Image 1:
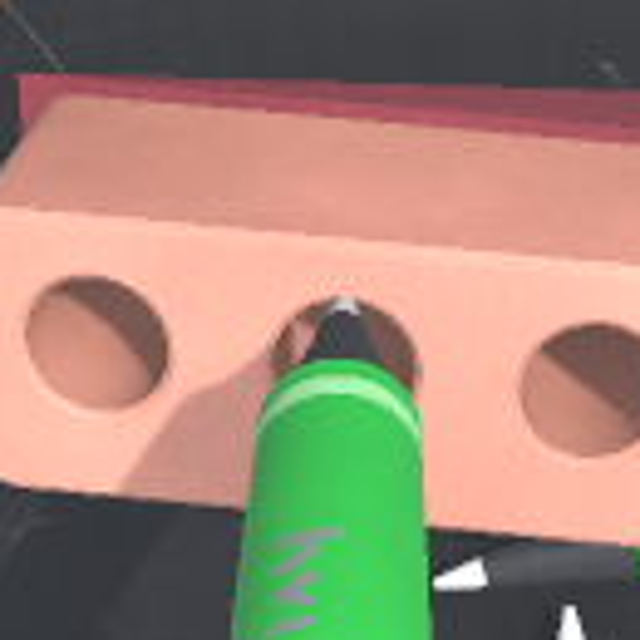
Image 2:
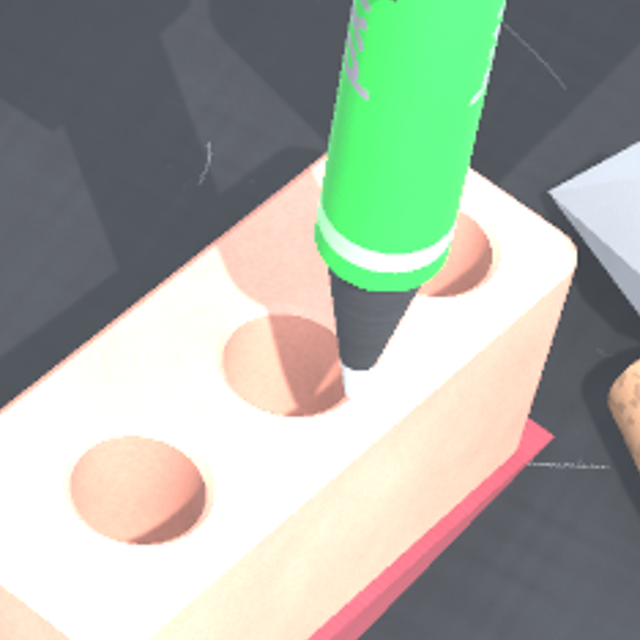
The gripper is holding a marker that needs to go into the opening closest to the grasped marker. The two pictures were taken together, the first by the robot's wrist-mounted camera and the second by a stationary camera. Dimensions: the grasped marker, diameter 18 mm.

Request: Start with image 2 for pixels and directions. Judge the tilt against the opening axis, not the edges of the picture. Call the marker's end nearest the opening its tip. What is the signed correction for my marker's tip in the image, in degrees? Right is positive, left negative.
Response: -2°

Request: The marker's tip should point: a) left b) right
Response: a

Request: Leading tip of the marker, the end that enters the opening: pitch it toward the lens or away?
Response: Toward the lens

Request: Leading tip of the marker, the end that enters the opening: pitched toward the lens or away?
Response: Away

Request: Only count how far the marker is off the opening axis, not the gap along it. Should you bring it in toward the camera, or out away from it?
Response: Out away from it

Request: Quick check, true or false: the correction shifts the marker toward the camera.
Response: False
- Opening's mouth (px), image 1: [342, 373]
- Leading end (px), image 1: [344, 301]
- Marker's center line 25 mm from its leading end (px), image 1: [340, 393]
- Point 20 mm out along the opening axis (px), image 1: [325, 448]
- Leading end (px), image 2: [351, 392]
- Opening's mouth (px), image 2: [289, 359]
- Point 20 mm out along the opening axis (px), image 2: [311, 265]
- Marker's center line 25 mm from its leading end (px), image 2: [373, 283]
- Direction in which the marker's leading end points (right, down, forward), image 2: [-0.09, 0.51, 0.86]
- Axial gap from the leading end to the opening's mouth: 2.2 mm
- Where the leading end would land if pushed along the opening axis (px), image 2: [348, 403]
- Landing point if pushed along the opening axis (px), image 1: [346, 293]

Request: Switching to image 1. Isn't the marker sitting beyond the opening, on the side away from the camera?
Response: No

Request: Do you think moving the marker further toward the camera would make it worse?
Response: Yes
